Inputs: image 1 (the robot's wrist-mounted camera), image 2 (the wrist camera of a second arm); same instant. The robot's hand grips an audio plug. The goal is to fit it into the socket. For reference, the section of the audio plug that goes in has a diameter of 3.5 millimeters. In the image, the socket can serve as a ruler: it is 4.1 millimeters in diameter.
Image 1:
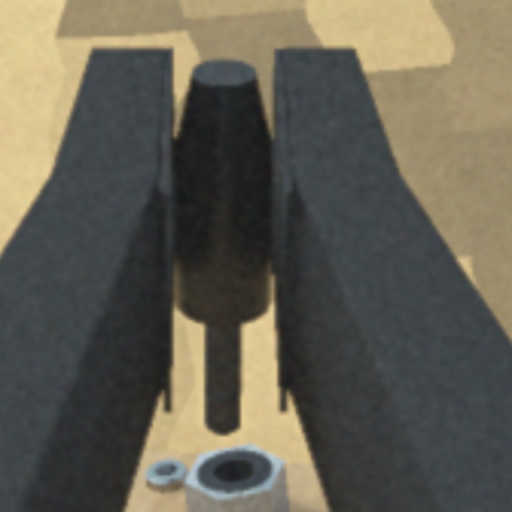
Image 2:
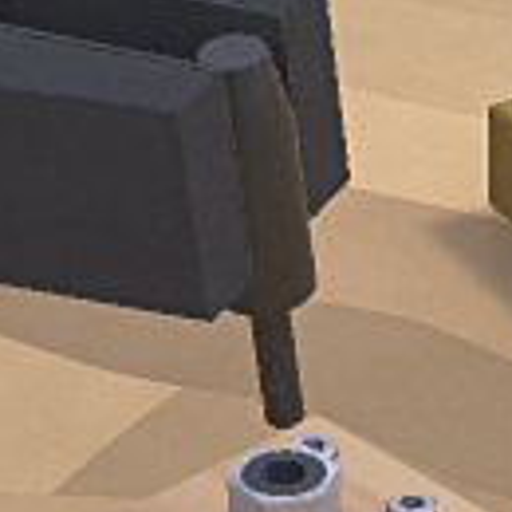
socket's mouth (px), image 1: [234, 471]
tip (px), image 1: [222, 428]
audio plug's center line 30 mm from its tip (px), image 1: [223, 146]
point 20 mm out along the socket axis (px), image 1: [213, 289]
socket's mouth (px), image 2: [283, 473]
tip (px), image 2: [285, 421]
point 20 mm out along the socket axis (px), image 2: [276, 274]
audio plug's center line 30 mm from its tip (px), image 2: [242, 127]
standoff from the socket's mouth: 5 mm
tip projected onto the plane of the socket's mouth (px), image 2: [287, 469]
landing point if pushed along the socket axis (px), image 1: [228, 472]

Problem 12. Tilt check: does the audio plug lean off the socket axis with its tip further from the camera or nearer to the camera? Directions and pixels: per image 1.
further

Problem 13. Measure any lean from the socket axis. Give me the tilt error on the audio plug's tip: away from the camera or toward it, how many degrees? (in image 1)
Away from the camera, 3°

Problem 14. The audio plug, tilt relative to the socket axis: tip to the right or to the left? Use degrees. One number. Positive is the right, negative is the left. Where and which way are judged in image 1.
-6

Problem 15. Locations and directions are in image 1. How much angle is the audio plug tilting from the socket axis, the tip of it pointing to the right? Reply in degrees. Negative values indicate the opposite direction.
-6

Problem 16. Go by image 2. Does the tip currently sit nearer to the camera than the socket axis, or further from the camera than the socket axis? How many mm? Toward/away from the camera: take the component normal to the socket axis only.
further, 1 mm
